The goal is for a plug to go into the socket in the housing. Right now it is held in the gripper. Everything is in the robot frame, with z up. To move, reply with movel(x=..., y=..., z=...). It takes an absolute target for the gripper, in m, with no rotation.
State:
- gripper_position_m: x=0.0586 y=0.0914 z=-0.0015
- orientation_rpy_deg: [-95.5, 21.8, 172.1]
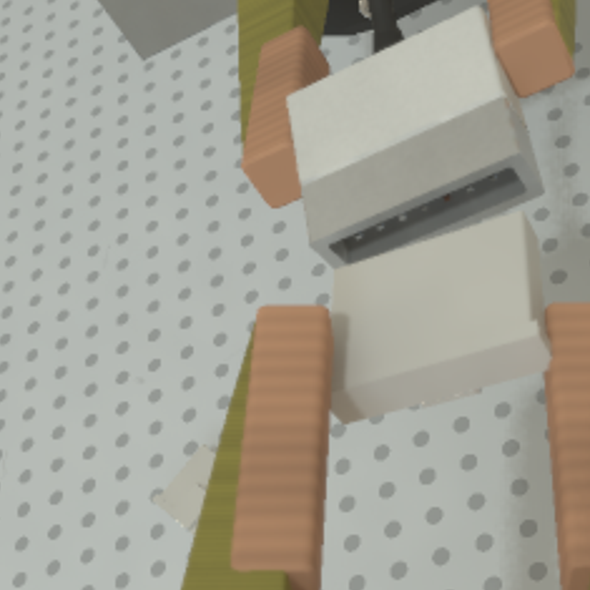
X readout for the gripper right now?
0.0586 m
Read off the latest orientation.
[-95.5, 21.8, 172.1]
